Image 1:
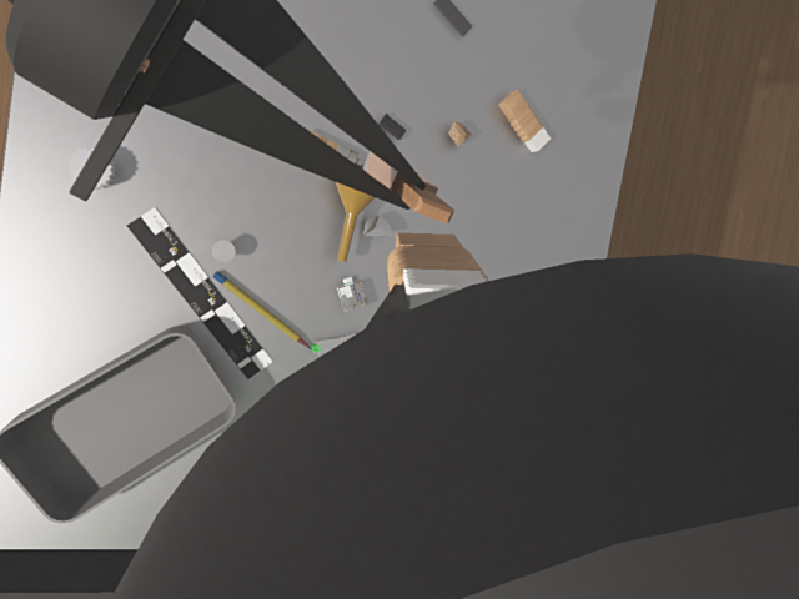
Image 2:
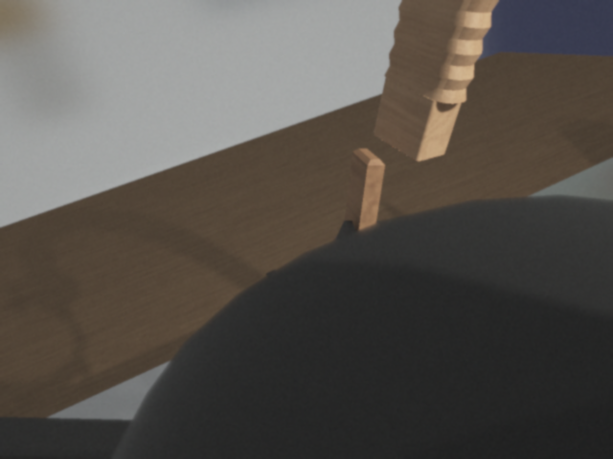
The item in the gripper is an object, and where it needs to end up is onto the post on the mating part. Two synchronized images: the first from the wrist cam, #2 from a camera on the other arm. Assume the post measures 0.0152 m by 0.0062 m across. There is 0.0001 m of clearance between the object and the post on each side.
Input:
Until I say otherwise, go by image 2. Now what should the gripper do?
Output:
Swing the object's back end 4.1 deg left and 8.7 deg farther from the camera, pivoting on its leading end. Roll it 20.5 deg clockwise, as seen from its back end. Shift the object 12.9 mm left and 8.3 mm closer to the camera. Then guide it straight on.
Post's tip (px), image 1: (435, 211)
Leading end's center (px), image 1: (425, 251)
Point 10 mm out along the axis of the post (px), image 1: (442, 217)
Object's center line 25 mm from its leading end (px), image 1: (431, 268)
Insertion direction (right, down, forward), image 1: [-0.19, -0.37, 0.91]
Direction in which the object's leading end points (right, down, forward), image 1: [-0.04, -0.32, 0.95]
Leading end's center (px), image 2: (407, 144)
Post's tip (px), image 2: (368, 153)
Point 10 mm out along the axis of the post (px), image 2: (372, 125)
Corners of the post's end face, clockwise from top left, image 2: (358, 148), (366, 148), (379, 159), (370, 159)
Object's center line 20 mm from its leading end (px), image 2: (422, 88)
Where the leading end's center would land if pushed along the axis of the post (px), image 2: (406, 151)
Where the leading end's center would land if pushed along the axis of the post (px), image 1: (423, 249)

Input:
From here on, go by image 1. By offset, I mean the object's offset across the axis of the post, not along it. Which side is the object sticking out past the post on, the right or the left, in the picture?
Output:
left
